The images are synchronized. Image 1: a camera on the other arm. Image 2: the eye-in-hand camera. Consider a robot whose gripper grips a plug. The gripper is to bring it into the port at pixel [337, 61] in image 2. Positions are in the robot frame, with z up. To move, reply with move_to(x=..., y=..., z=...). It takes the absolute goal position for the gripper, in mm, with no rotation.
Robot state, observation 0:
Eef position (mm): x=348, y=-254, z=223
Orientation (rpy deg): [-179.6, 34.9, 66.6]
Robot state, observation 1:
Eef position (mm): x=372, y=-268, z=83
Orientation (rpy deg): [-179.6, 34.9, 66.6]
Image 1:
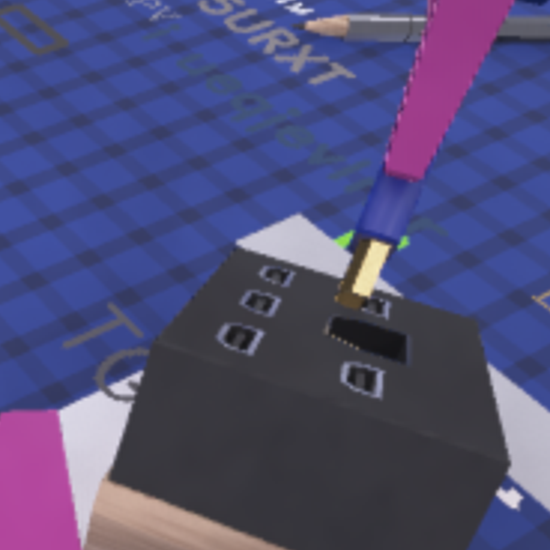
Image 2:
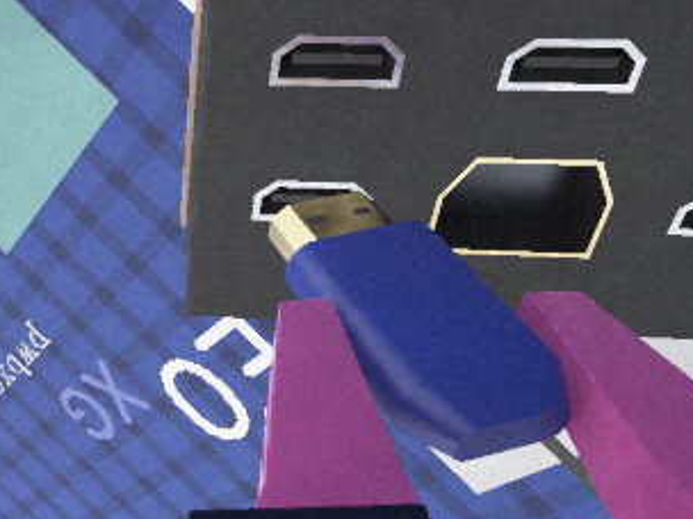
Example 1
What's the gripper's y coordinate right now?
-268 mm
